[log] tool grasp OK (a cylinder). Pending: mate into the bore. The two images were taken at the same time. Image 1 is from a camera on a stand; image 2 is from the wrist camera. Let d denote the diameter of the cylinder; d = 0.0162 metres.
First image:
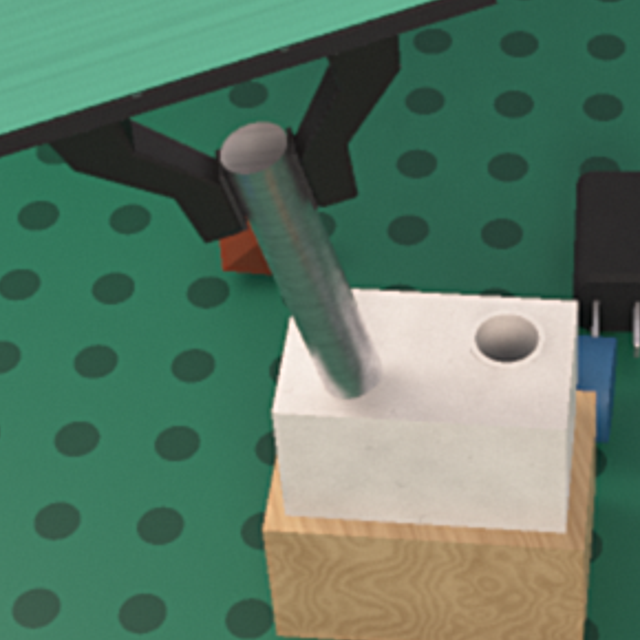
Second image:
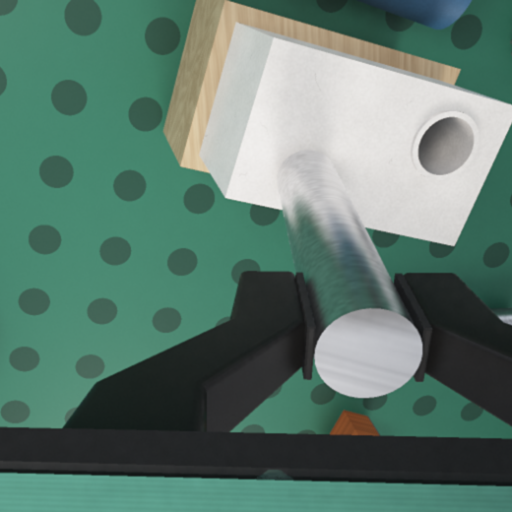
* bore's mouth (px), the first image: [506, 338]
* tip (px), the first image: [352, 373]
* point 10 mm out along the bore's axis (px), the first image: [506, 312]
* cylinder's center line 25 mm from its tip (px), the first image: [326, 313]
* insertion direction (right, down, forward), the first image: [0.02, 0.72, 0.70]
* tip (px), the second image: [306, 178]
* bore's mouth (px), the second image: [446, 146]
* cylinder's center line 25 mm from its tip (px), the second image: [317, 211]
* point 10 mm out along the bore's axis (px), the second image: [465, 156]
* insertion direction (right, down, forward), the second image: [-0.16, -0.43, 0.89]
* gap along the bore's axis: 2.7 mm
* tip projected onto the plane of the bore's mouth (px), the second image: [303, 175]
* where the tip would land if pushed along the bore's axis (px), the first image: [353, 380]
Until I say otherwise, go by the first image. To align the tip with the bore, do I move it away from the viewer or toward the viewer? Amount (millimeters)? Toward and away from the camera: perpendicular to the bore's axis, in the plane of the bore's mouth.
away, 11.5 mm
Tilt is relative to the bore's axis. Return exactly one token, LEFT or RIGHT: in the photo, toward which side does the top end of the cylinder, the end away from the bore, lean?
LEFT
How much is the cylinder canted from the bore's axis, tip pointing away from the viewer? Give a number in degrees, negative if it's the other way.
+1
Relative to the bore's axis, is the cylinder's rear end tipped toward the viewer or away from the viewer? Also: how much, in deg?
toward, 1°
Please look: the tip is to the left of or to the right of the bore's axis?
left
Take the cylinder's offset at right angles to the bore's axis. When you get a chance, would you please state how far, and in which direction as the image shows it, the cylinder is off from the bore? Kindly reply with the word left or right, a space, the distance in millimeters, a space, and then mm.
left 40.5 mm
